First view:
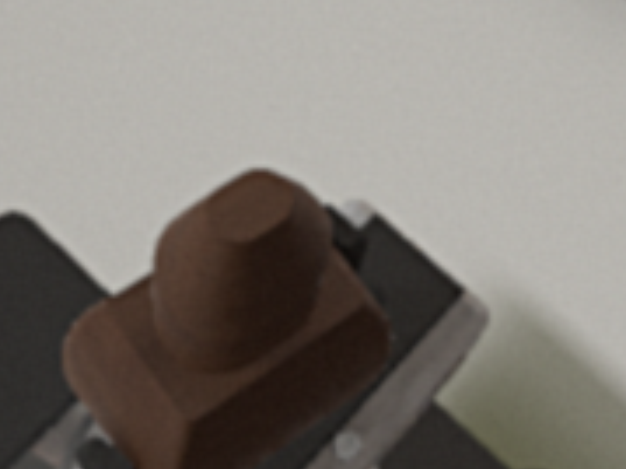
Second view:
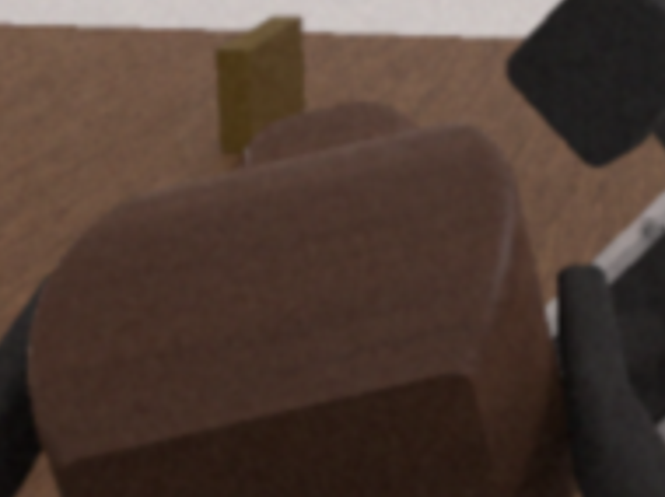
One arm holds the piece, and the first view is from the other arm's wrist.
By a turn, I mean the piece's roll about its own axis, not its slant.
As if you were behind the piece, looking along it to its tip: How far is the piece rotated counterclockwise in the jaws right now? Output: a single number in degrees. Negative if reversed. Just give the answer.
12

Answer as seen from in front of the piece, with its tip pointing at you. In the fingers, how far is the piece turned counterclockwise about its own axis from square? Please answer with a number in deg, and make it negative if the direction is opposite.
-12

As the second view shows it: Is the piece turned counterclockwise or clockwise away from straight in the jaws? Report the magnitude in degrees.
counterclockwise, 12 degrees

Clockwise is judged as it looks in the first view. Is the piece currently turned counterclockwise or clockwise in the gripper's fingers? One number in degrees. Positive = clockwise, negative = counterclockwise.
12
